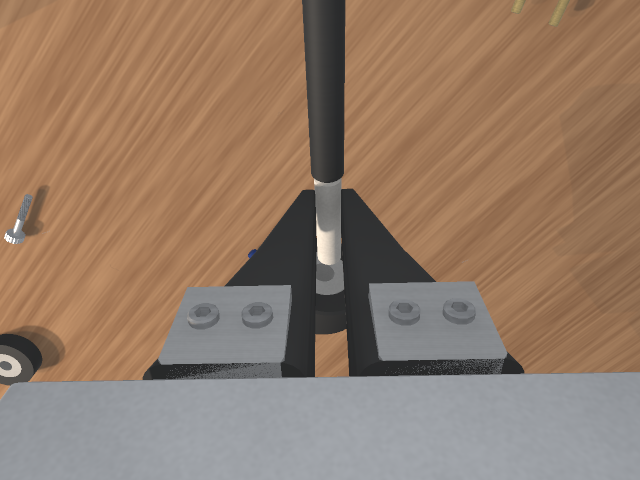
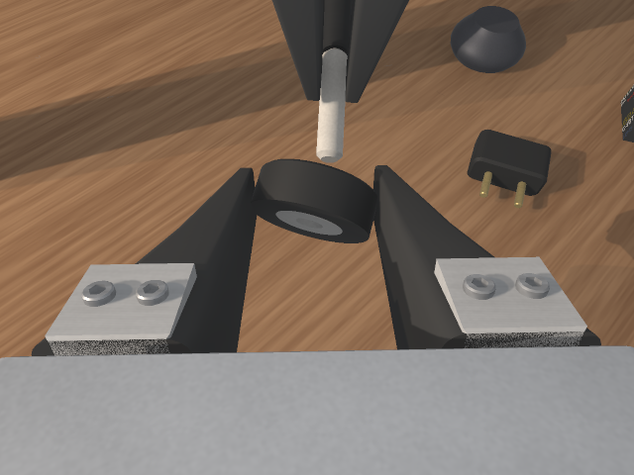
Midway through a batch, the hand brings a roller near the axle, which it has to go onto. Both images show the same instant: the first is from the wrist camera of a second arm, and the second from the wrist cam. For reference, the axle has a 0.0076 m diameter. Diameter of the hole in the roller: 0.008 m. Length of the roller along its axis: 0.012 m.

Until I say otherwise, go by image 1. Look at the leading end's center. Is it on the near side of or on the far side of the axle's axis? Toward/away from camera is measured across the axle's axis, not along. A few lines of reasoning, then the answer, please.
Image 1: leading end at (323, 272), axle at (329, 259)
Image 2: leading end at (319, 184), axle at (329, 159)
Let g be the gap along the axis, d the offset away from image 1's camera, and s the offset to the right in image 1
s ≈ -2.3 mm
In image 1 it looks 4.5 mm out along the axis: 0.68 g - 0.74 d - 0.01 s = 4.5
In image 2 it looks 7.3 mm out along the axis: 0.92 g + 0.38 d + 0.01 s = 7.3
Solving: g = 7.6 mm, d = 0.9 mm
=> far side
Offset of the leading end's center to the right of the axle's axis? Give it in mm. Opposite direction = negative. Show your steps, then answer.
Leading end at (323, 272), axle at (329, 259)
Gap along the axis ≈ 7.5 mm
Pushed straight on, it lands at (322, 257)
Its miss has a component of 6.9 px left
Scale that way ≈ 3.03 px/mm
Offset = 6.9 / 3.03 = 2.3 mm
=> -2.3
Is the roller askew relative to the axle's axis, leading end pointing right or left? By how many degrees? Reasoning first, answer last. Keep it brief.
Leading end at (323, 272)
10 mm back along its center line: (318, 290)
If it were straight, that would be at (323, 290)
The difference has a component of 5.7 px left
At about 2.8 px/mm, that's 5.7 / 2.8 = 2.0 mm
Its back end leans asin(2.0 / 10) = 12° that way, so its leading end points right
=> right, 12 degrees
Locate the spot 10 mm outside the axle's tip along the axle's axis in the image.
(329, 278)
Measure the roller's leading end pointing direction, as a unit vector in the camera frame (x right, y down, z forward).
[0.17, -0.69, -0.70]
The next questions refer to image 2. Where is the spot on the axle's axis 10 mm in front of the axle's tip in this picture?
(327, 192)
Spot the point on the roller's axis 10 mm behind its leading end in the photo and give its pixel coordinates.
(310, 217)
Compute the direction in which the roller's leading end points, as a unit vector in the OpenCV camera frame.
[0.26, -0.94, 0.22]
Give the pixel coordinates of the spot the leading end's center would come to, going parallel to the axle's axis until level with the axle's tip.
(321, 160)
